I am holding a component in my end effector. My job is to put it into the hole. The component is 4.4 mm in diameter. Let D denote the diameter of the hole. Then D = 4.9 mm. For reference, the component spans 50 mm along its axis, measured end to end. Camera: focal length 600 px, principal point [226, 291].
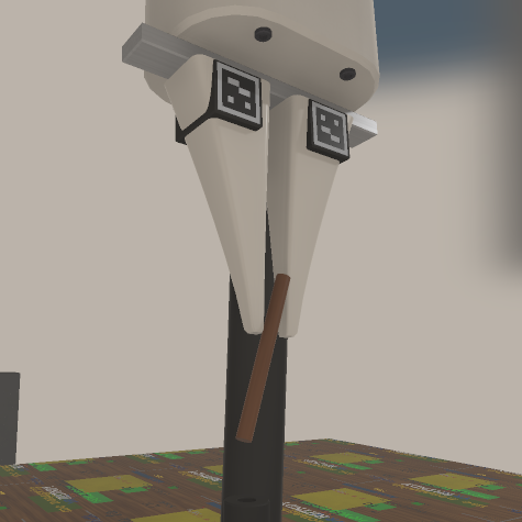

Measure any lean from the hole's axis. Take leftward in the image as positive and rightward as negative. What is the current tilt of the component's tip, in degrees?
13°

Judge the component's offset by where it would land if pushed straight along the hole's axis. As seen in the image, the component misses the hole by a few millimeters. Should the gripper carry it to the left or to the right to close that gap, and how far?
To the right, 0.9 mm

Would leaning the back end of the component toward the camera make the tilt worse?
No
